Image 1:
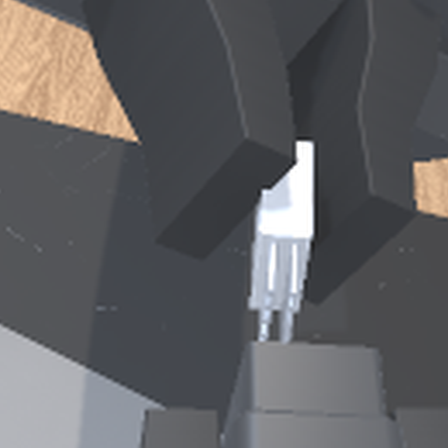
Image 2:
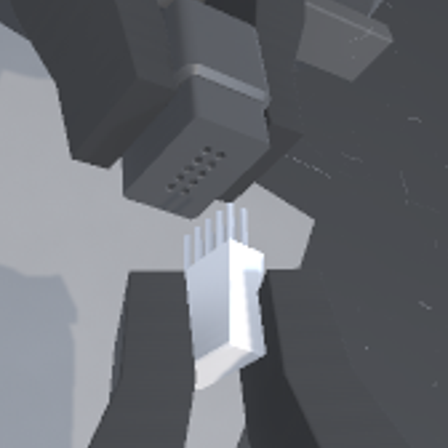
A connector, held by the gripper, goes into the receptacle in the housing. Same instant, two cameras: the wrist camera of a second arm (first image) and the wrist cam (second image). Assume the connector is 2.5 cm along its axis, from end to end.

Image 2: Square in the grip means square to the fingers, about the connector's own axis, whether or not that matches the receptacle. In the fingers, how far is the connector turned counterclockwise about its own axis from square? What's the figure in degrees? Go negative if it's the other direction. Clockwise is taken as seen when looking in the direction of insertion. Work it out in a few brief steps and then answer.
Across its tip, its midline runs from (206, 219) to (223, 227)
Square in the fingers, that would run from (203, 222) to (226, 224)
So it's rolled about 29° clockwise
Answer: -29
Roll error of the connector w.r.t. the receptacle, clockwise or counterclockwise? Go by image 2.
clockwise
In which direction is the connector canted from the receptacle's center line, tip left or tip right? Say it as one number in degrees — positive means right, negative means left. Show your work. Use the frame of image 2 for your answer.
Tip at (215, 223)
20 mm back along its center line: (215, 339)
If it were straight, that would be at (228, 339)
The difference has a component of 12.7 px left
At about 7.25 px/mm, that's 12.7 / 7.25 = 1.8 mm
Its rear end leans asin(1.8 / 20) = 5° that way, so its tip points right
Answer: 5
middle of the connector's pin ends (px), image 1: (277, 323)
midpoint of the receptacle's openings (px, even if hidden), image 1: (295, 402)
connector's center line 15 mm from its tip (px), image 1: (281, 231)
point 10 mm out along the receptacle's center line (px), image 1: (292, 330)
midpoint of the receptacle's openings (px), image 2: (195, 171)
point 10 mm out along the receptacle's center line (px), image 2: (200, 223)
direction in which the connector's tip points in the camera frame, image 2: [0.10, -0.70, 0.70]
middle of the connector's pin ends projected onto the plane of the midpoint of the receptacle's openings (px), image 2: (208, 171)
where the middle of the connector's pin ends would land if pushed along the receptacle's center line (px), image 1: (280, 396)
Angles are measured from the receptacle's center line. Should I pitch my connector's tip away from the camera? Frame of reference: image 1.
Yes.
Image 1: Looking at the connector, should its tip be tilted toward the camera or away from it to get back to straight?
away
